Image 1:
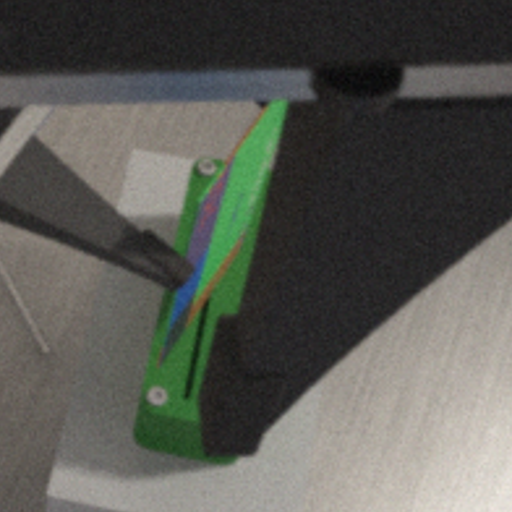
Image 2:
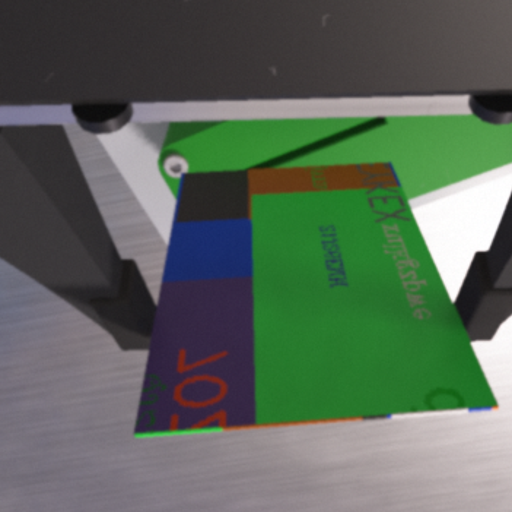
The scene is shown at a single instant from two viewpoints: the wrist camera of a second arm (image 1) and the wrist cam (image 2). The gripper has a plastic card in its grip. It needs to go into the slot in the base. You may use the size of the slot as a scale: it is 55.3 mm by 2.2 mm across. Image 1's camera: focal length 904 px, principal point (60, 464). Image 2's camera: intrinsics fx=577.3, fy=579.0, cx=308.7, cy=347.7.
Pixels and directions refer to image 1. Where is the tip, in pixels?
(199, 307)
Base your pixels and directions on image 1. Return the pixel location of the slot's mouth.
(200, 326)
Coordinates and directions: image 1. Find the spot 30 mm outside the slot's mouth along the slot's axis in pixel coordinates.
(215, 281)
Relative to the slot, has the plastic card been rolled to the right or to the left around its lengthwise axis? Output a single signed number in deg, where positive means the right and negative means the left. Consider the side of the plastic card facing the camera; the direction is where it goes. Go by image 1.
-20
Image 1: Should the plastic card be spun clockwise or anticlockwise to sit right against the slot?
anticlockwise
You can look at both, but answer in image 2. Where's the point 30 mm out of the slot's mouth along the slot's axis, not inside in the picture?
(292, 210)
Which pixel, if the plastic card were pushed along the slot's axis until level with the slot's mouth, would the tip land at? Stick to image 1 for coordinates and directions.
(194, 324)
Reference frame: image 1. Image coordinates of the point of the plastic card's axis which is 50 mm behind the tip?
(226, 215)
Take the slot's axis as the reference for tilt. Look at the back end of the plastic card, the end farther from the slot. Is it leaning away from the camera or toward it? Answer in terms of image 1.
Away
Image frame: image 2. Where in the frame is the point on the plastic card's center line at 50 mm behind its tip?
(301, 281)
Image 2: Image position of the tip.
(287, 168)
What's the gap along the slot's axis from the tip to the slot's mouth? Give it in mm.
12.4 mm
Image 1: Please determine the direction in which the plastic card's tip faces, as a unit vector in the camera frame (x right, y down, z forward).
[-0.01, 0.35, 0.94]
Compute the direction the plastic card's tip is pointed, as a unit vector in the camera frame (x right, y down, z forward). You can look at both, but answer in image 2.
[-0.08, -0.66, 0.74]
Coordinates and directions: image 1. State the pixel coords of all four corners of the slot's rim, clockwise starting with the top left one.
(211, 257), (217, 259), (189, 398), (182, 397)
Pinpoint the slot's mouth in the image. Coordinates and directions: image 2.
(288, 156)
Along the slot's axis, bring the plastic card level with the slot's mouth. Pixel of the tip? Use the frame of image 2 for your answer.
(285, 148)
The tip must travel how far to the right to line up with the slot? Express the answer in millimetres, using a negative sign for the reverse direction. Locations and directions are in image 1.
+2.4
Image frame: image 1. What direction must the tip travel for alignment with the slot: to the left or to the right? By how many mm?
right, 2.4 mm
